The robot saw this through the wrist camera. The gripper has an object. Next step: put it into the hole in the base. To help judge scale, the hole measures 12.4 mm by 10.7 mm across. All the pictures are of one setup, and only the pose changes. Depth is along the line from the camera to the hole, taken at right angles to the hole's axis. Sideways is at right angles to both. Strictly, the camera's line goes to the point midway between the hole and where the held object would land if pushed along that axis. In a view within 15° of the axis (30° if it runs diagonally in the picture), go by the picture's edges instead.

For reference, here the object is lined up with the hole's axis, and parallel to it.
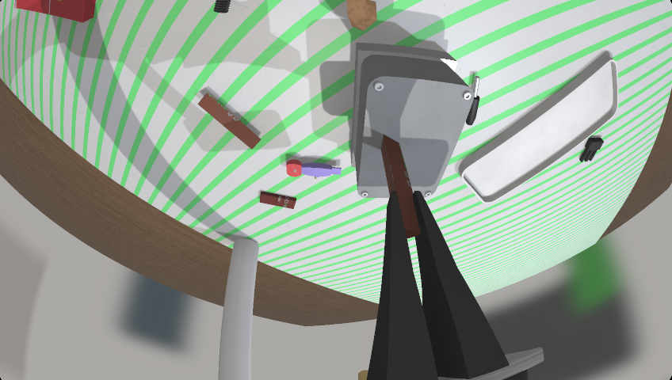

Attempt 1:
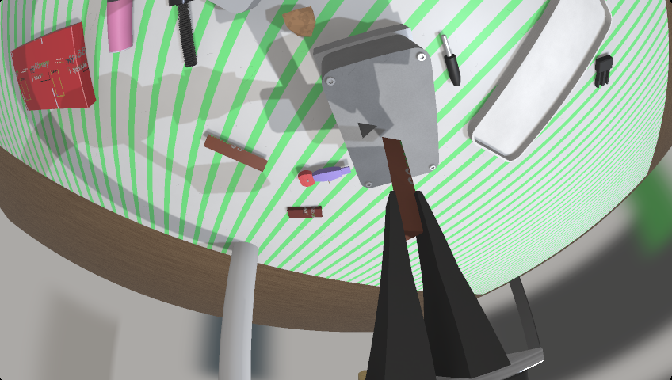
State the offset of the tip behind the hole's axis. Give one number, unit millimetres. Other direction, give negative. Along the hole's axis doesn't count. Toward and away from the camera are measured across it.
8
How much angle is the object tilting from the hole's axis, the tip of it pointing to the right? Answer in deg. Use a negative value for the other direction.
4
